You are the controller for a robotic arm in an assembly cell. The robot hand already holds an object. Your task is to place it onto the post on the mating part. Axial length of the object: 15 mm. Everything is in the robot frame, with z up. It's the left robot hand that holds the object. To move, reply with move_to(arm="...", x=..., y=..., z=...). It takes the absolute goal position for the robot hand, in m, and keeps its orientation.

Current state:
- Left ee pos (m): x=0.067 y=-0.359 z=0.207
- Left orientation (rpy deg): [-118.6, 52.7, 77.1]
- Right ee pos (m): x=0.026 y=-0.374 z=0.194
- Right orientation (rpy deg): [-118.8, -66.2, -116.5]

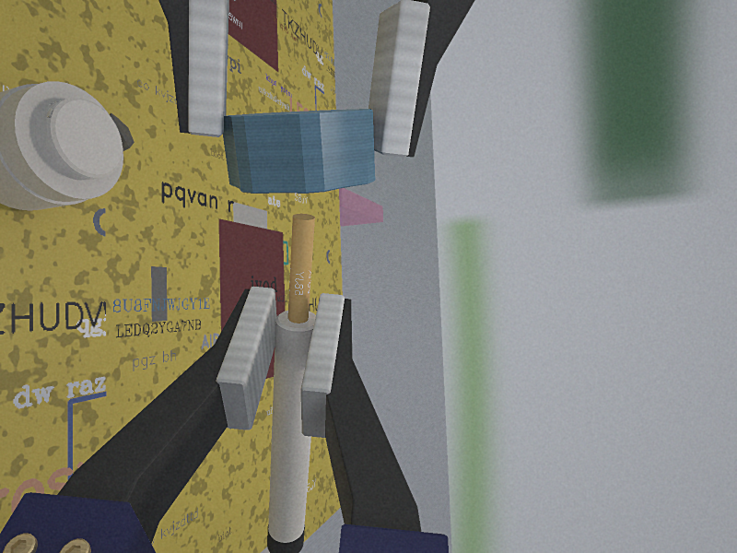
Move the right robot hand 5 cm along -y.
move_to(arm="right", x=0.026, y=-0.424, z=0.194)
